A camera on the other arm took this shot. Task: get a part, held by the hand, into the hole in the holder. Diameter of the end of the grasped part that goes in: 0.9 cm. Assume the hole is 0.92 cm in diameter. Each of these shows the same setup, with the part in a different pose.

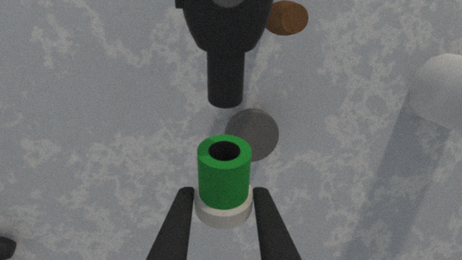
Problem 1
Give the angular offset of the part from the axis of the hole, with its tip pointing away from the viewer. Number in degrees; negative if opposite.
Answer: 0
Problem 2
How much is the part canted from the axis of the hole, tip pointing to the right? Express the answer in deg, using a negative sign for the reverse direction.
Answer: 0
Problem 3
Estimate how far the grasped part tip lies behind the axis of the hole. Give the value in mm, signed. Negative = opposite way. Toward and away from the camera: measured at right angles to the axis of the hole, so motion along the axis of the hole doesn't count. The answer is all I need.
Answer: 0.0

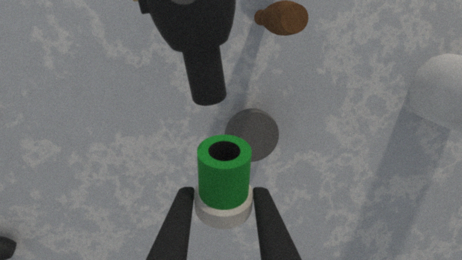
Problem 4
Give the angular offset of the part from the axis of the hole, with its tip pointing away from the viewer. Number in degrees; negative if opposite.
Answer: -2
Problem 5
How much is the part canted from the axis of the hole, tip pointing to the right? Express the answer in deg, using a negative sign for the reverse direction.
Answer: 9
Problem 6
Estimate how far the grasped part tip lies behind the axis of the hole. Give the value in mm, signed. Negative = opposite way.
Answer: 1.4

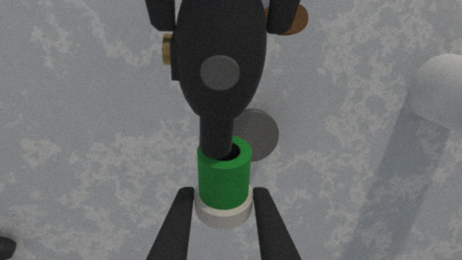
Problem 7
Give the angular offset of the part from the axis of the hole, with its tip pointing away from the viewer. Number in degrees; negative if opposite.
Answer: 5
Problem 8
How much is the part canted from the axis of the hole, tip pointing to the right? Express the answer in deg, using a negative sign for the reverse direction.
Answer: -2
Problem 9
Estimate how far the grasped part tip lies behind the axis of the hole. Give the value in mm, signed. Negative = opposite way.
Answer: -1.0

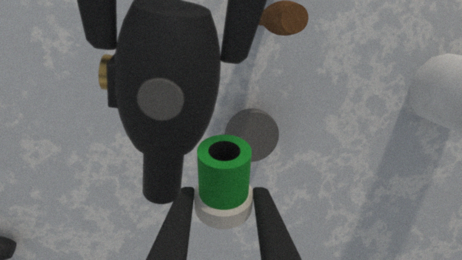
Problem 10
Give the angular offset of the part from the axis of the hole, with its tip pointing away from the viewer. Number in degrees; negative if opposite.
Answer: -3
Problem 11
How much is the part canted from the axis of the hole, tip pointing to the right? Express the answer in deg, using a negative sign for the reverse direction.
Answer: -8
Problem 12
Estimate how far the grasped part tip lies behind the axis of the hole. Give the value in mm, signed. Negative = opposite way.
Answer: -15.3

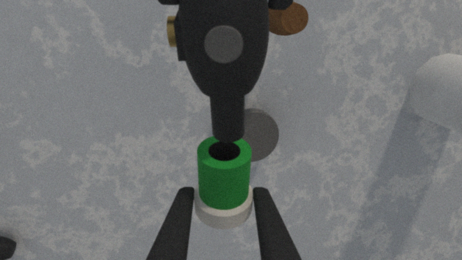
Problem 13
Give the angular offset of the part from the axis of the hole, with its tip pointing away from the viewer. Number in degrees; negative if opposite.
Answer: 1
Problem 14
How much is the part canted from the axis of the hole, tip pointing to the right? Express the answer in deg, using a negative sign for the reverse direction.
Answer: 3
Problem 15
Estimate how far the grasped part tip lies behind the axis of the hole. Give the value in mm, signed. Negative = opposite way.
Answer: 0.9

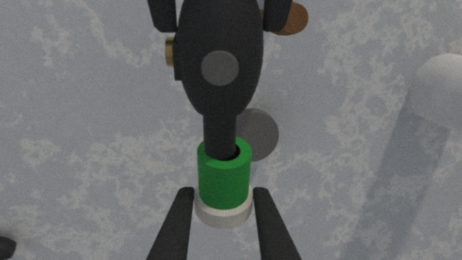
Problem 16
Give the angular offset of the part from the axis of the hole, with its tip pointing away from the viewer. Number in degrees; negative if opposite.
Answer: 0
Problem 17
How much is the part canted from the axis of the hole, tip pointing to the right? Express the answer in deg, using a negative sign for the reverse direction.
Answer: 0
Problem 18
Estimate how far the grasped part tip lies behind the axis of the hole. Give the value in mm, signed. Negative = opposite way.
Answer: 0.2

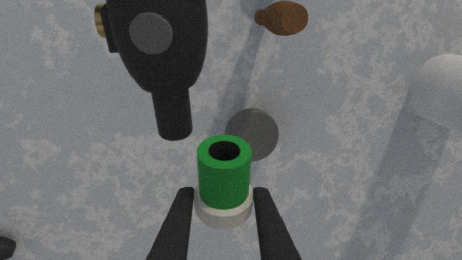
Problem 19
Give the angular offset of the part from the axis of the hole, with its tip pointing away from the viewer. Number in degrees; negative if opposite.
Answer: 1
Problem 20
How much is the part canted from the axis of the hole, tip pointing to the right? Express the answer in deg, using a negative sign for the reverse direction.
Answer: 3
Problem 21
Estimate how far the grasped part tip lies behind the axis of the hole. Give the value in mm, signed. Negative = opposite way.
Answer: -2.0

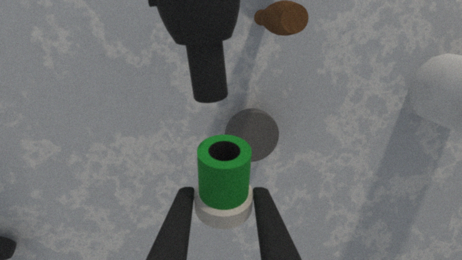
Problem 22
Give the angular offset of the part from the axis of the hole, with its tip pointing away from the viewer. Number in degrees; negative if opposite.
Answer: -9
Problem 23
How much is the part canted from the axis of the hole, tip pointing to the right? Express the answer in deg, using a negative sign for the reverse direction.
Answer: 6
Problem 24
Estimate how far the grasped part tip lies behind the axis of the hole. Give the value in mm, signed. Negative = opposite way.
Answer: 1.8
